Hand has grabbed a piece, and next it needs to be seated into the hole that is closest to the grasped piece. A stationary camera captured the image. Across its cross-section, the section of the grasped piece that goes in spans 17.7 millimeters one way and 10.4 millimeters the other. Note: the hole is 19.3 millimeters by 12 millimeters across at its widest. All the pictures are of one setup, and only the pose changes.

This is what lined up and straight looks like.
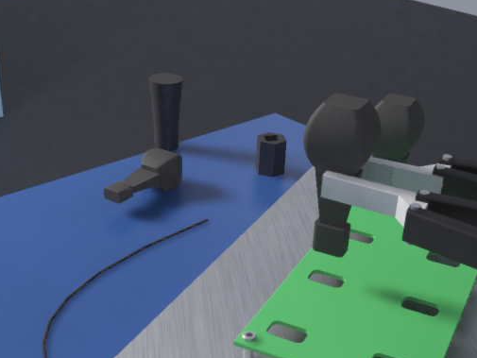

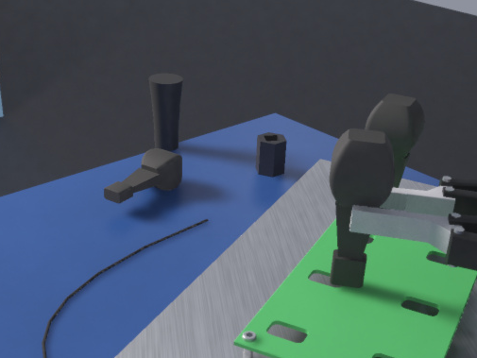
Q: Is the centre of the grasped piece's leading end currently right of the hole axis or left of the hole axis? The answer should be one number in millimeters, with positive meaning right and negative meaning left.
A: 10.5

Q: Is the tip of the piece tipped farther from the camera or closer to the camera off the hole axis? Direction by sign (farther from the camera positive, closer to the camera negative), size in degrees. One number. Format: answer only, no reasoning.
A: -3

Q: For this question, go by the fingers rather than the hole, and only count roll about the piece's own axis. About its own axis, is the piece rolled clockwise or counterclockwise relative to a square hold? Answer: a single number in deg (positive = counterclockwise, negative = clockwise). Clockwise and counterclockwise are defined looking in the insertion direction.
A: 0

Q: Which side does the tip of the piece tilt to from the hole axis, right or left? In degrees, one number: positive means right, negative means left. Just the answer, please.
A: -1

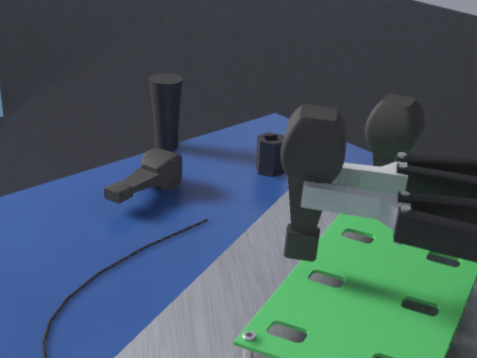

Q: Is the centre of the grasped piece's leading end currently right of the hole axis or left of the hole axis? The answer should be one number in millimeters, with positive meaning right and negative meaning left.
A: -15.5

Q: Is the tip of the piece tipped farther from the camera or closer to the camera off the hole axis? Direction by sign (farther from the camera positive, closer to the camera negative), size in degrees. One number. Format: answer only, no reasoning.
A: 1

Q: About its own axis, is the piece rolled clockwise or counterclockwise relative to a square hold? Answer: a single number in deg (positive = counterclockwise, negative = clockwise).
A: 0

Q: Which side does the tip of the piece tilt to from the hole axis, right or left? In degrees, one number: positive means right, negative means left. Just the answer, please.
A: -2

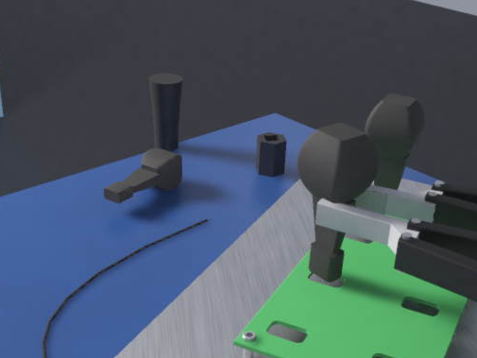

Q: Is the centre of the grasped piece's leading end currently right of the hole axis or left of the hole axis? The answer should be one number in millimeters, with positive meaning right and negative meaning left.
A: -1.4

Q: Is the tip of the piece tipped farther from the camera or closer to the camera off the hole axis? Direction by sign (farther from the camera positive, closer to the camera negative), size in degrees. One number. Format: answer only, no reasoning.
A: 0

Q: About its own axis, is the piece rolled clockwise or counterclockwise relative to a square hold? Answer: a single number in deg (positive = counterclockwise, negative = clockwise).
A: -24

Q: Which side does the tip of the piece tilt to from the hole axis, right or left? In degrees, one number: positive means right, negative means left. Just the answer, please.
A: 0

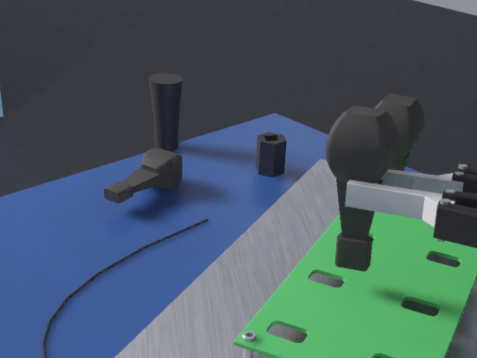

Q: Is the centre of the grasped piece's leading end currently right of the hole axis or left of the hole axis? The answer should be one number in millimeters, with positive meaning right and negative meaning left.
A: 12.7

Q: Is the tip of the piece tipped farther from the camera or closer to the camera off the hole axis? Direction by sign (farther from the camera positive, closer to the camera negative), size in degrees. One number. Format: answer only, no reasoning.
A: -8

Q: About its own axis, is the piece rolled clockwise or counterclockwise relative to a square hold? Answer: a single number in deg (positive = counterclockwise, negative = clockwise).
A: 0

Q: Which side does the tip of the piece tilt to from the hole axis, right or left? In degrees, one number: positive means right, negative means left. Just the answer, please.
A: 2
